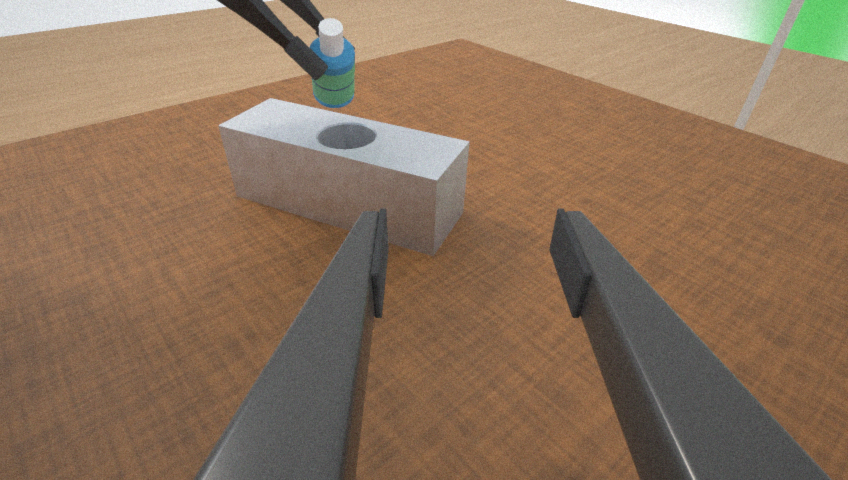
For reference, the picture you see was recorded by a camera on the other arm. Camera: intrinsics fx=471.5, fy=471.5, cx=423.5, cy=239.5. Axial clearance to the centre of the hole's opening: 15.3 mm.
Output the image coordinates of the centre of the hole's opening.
(346, 135)
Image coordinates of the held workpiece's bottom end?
(334, 94)
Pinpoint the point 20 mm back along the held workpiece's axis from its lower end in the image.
(332, 65)
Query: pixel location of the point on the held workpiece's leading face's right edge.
(350, 94)
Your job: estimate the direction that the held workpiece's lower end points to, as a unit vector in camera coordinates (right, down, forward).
[-0.14, 0.40, 0.91]
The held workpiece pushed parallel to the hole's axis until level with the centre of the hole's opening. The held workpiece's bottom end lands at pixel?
(336, 122)
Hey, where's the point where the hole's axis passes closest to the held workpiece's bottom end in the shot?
(344, 106)
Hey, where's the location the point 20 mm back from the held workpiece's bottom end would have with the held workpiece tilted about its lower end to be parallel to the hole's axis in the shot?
(330, 54)
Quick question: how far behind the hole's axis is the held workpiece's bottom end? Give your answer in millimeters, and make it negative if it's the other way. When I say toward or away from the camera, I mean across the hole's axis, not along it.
15.9
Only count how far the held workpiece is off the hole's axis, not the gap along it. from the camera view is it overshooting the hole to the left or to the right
to the left
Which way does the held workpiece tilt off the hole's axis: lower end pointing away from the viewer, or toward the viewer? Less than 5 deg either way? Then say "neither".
Away
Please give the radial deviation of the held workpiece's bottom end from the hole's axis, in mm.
16.5
